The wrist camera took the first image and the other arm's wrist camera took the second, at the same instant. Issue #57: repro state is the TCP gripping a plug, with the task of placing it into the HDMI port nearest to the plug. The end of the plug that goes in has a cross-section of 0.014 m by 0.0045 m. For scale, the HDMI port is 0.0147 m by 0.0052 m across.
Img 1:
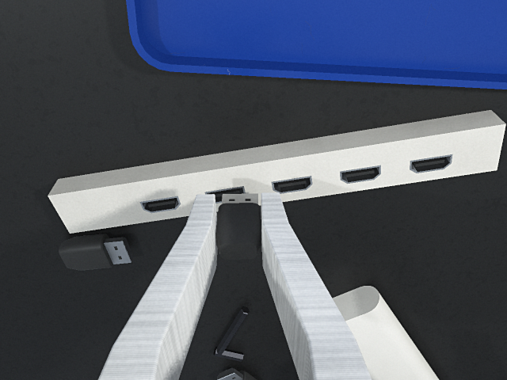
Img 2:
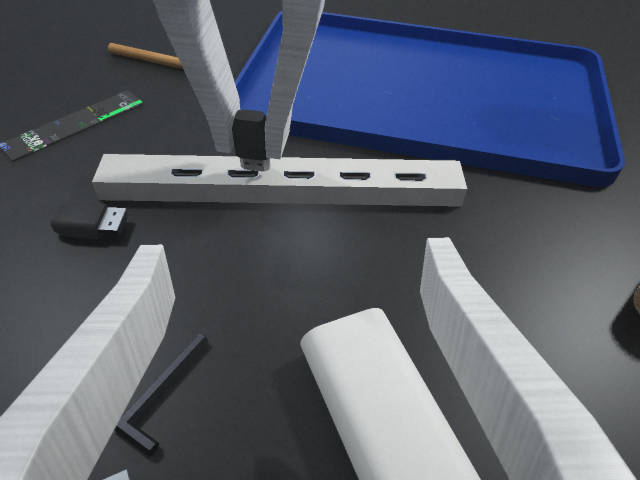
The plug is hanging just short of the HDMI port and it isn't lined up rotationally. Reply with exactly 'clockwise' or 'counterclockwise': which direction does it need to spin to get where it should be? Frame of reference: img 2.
counterclockwise
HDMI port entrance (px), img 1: (225, 195)
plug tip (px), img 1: (240, 197)
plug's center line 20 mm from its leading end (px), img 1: (238, 231)
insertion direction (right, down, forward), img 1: [-0.02, -0.60, 0.80]
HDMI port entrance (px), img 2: (242, 174)
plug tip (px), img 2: (255, 167)
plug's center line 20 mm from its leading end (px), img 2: (251, 133)
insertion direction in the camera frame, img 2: [-0.03, 0.66, 0.75]
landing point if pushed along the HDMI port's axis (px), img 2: (255, 173)
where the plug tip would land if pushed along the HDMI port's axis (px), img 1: (240, 192)
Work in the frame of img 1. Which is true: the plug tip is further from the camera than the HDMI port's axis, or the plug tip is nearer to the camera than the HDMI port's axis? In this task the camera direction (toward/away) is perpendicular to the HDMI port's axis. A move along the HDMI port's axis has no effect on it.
nearer
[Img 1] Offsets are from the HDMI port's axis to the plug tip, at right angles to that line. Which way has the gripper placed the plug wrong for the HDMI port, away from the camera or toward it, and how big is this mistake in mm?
Toward the camera, 1.8 mm.
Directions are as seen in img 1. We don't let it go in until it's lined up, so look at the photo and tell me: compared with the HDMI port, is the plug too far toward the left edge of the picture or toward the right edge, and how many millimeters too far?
Toward the right edge, 5.9 mm
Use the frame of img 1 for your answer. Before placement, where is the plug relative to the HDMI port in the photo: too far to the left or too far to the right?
It's too far to the right.
